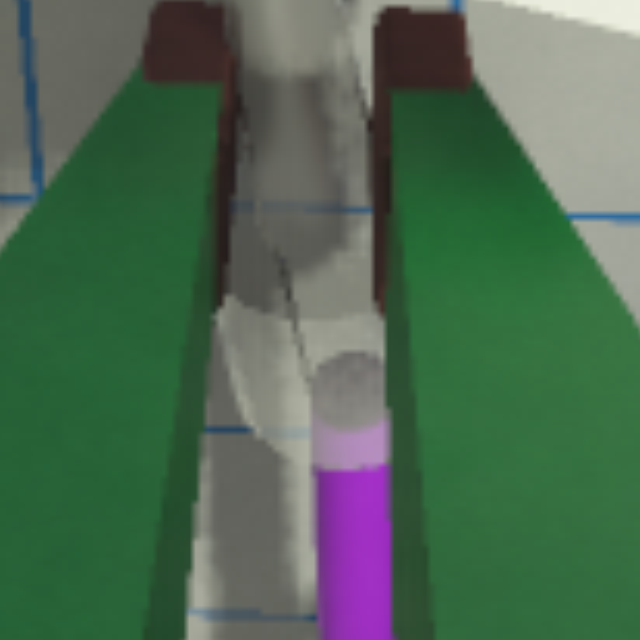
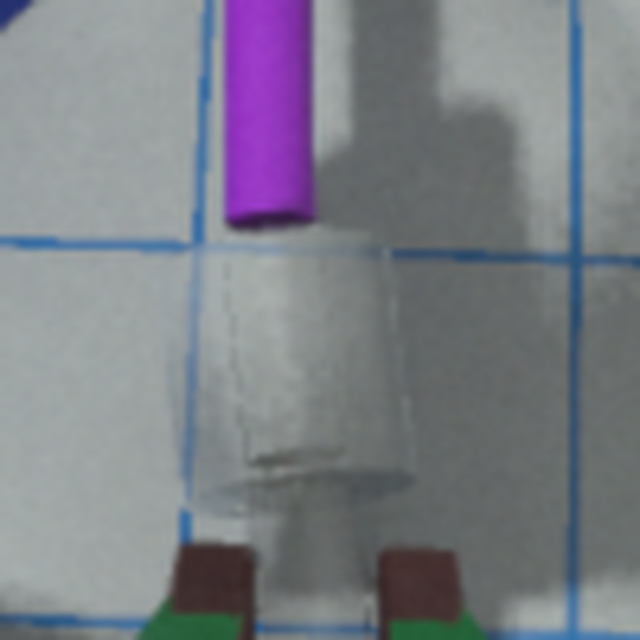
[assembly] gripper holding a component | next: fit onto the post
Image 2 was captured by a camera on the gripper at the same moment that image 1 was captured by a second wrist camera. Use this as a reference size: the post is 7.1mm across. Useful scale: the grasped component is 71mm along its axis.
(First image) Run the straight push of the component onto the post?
Not yet. Tilt the component's tail end 6 deg right, pivoting on its leading end. Then guide it straight on.
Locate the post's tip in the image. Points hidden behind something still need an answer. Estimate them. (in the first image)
(355, 391)
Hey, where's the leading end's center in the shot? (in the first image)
(353, 367)
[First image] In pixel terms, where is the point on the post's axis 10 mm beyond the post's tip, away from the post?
(353, 313)
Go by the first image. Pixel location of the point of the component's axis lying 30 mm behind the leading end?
(303, 109)
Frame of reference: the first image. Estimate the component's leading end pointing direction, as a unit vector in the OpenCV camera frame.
[0.12, 0.71, 0.69]
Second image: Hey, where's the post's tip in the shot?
(270, 223)
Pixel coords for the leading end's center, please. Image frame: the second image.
(272, 259)
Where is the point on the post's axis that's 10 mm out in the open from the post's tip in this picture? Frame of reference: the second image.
(271, 347)
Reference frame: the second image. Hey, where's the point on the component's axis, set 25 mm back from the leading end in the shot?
(309, 575)
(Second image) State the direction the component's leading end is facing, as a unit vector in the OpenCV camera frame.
[-0.12, -0.97, 0.19]
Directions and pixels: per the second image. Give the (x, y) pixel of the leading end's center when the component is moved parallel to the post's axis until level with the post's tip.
(272, 224)
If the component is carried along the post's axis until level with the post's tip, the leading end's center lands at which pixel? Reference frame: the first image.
(353, 388)
